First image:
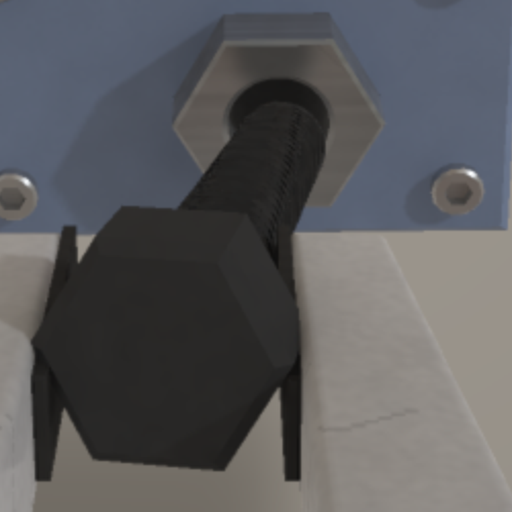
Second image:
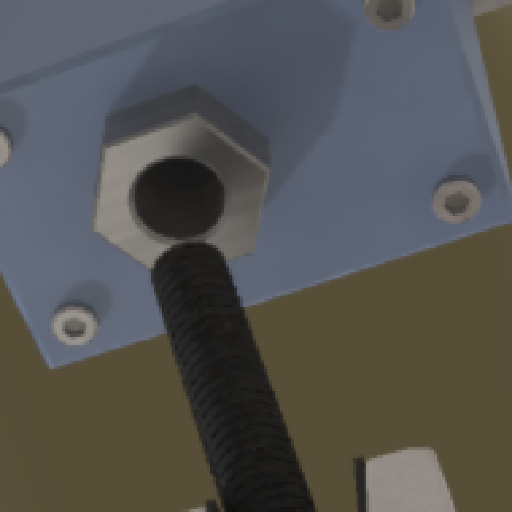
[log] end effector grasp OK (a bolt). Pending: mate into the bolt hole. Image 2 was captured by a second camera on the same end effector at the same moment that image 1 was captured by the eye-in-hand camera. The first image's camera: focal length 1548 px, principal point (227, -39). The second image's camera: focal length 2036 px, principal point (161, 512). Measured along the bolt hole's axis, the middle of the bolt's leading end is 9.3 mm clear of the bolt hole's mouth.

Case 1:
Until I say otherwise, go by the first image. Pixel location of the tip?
(281, 145)

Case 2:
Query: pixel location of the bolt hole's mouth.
(278, 127)

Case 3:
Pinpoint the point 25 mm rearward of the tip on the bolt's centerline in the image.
(237, 221)

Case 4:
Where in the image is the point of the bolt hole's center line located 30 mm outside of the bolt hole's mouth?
(291, 303)

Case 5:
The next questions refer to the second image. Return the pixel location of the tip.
(187, 269)

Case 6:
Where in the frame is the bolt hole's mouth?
(179, 201)

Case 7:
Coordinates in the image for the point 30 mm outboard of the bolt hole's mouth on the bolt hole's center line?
(172, 359)

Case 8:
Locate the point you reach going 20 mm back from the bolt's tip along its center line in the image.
(233, 405)

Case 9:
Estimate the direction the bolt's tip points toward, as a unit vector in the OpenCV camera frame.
[-0.21, -0.71, 0.67]

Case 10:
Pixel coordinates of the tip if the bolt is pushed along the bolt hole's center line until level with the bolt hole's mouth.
(189, 223)

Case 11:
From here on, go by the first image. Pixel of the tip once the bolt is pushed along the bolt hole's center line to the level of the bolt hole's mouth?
(278, 99)

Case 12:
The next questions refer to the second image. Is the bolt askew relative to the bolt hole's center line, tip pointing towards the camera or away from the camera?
Towards

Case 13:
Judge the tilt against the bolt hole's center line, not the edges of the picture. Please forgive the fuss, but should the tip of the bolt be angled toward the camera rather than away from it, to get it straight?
No

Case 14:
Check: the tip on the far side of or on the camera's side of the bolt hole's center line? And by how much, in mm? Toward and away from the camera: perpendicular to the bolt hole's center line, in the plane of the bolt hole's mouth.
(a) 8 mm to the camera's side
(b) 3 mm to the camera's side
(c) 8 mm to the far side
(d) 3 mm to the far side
d

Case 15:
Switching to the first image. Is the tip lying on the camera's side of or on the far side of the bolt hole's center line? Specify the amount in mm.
3 mm to the camera's side
